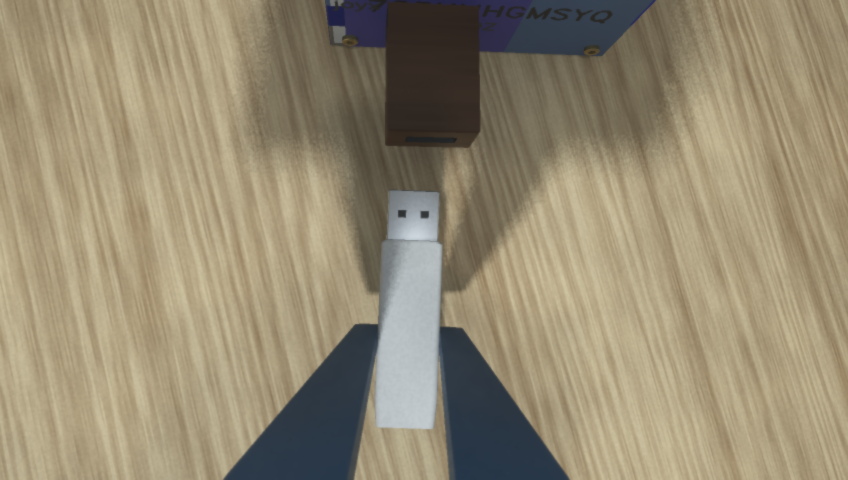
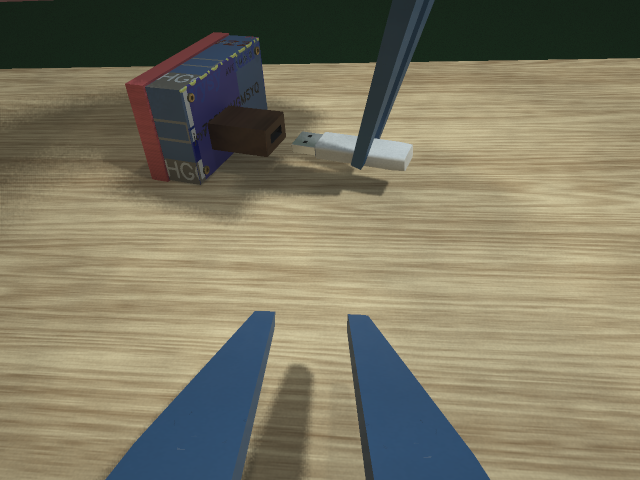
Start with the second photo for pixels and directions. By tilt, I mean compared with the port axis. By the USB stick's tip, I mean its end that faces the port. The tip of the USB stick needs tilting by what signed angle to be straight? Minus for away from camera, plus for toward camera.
+2°
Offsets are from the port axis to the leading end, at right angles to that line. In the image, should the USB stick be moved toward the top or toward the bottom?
Top
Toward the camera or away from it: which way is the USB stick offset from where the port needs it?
Toward
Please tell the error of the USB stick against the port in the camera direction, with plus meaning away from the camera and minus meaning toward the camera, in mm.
-3 mm
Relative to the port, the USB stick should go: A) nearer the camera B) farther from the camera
B
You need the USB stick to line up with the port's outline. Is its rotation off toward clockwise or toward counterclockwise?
It's off toward counterclockwise.
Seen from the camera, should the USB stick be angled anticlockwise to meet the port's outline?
No
